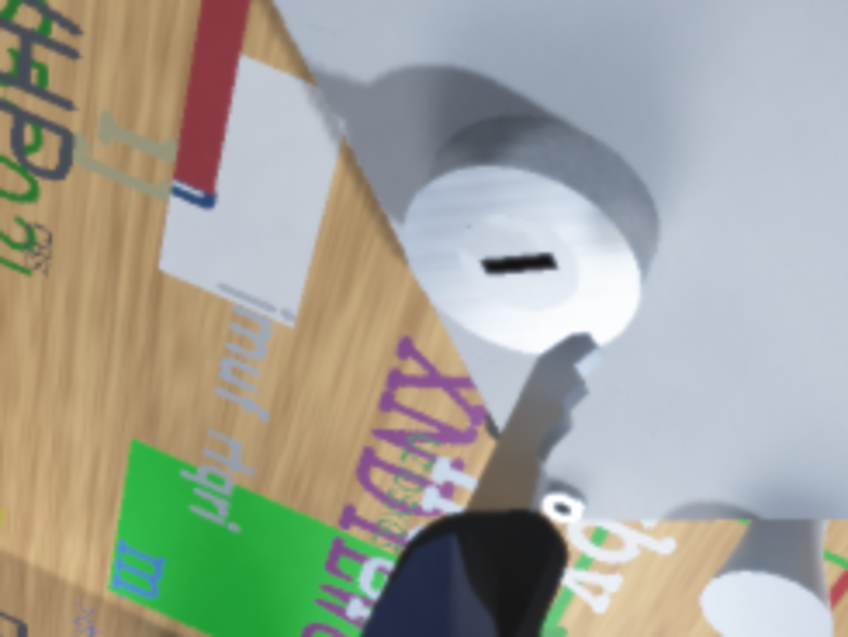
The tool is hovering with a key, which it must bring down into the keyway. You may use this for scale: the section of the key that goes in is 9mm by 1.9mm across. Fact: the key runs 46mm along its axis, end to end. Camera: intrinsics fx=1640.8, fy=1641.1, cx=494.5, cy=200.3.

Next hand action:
Tilt the key's tail end 2.3° to the right and 5.3° nearer to the camera, pivoting on its tip. Roll it 7.4° clockwise, as seen from its tail end. Move the key 10.3 mm to the left. Then push it straight in.
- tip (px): (584, 337)
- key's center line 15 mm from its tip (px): (537, 437)
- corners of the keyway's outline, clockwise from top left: (478, 259), (551, 252), (559, 269), (487, 275)
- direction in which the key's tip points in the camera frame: [0.37, -0.67, 0.64]
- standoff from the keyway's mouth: 6.9 mm
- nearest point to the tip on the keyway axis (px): (501, 303)
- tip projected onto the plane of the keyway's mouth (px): (600, 296)
